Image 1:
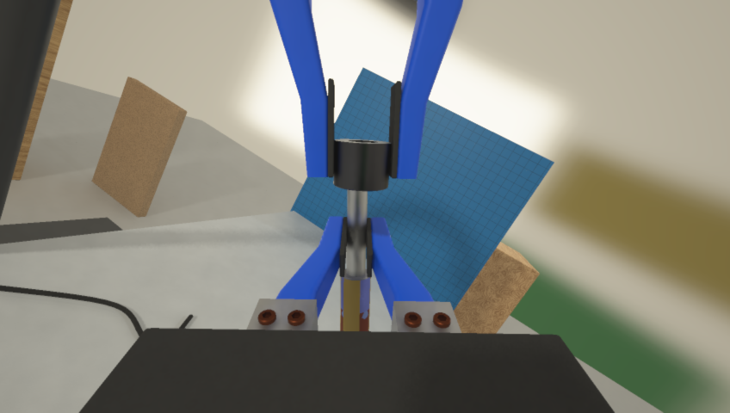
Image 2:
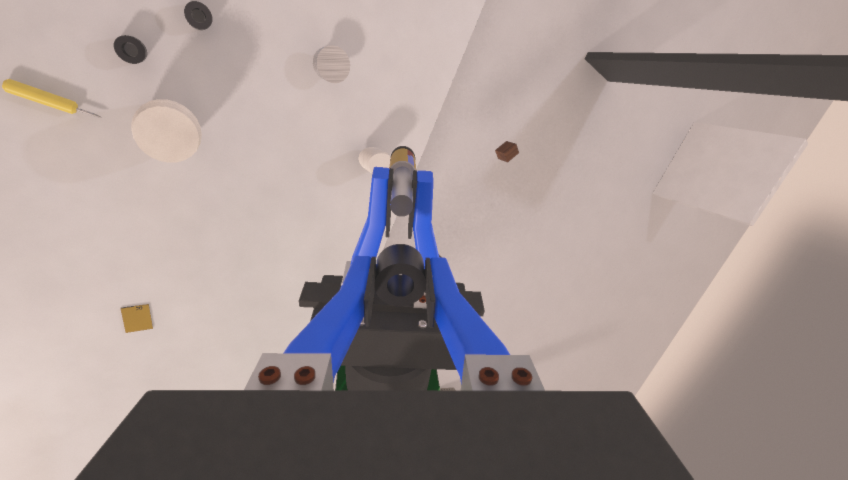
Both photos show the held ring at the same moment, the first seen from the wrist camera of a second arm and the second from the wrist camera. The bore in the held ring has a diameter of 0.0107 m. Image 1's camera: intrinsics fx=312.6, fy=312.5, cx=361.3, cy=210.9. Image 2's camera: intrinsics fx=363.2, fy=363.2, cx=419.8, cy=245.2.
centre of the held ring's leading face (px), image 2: [400, 264]
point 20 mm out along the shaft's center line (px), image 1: [358, 132]
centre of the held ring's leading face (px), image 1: [360, 185]
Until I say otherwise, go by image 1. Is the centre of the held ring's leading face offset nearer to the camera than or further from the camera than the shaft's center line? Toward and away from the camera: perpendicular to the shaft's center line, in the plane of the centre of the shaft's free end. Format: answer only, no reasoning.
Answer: nearer
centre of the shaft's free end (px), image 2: [401, 205]
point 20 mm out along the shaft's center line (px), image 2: [401, 225]
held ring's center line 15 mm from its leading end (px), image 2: [400, 284]
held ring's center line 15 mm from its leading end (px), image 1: [363, 144]
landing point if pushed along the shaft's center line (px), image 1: [360, 187]
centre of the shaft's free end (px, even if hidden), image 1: [357, 177]
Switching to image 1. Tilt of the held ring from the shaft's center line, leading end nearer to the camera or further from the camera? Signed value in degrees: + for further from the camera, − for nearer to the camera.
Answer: 2
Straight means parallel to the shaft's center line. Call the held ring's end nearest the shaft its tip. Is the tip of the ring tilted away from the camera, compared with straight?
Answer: Yes
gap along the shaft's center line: 1 mm
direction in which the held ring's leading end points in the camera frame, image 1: [-0.05, 0.96, 0.28]
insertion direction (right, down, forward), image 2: [-0.04, -0.44, 0.90]
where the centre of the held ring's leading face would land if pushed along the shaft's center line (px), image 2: [400, 263]
